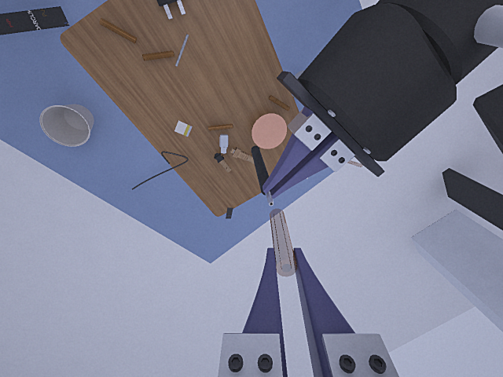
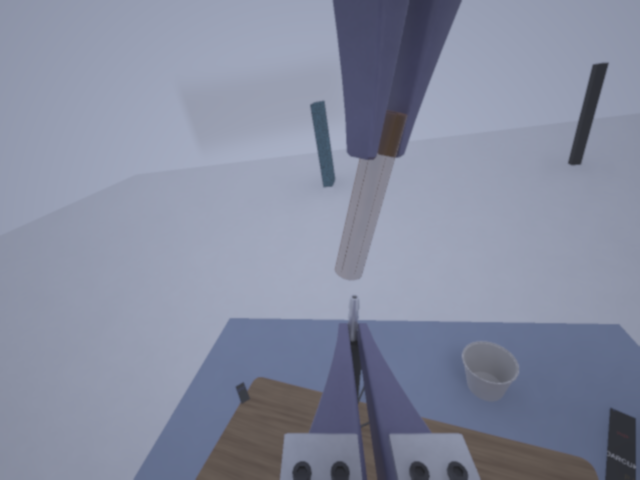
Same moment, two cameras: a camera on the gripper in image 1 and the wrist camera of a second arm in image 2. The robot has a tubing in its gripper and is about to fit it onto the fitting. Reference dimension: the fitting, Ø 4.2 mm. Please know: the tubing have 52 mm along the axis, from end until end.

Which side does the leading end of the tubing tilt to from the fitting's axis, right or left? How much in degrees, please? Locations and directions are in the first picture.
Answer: Right, 3.4°
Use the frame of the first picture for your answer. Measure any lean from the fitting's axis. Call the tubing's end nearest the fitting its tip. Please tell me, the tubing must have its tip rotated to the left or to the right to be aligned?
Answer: To the left.
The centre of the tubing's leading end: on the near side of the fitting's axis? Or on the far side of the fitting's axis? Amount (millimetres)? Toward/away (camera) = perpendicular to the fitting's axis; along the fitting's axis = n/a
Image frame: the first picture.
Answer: Far side, 2.3 mm
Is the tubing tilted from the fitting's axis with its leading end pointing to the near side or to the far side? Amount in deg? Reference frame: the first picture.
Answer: Far side, 8.6°
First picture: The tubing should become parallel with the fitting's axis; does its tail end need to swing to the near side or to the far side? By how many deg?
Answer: Far side, 8.6°
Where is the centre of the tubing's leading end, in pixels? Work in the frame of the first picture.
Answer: (276, 214)
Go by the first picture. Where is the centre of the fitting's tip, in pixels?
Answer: (271, 203)
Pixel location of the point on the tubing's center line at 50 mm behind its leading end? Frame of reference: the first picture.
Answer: (286, 265)
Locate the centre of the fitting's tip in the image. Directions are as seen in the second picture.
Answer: (354, 297)
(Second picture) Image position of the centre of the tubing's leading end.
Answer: (348, 272)
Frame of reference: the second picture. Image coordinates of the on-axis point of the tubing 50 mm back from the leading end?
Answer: (387, 117)
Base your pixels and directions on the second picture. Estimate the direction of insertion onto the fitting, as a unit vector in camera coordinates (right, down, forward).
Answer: [0.00, 0.88, 0.47]
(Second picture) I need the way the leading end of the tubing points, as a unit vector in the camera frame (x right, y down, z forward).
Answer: [-0.16, 0.86, 0.49]
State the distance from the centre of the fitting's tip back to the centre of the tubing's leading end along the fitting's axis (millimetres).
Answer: 10.8 mm
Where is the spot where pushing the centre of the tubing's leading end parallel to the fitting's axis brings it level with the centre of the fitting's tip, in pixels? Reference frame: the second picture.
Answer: (346, 297)
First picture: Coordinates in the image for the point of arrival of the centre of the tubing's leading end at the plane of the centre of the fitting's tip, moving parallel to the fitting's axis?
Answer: (274, 206)
